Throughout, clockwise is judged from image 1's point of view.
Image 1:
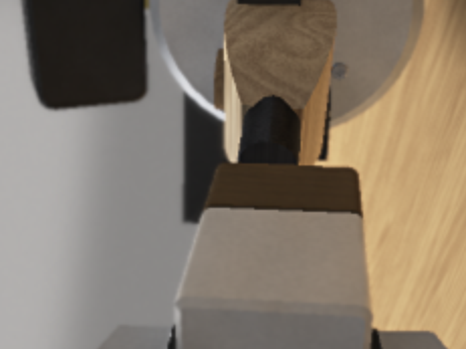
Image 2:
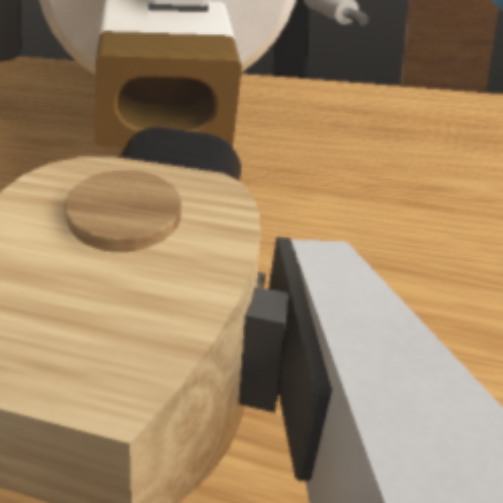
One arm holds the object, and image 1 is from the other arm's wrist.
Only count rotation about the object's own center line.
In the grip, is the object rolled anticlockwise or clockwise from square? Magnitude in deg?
Clockwise, 3 deg
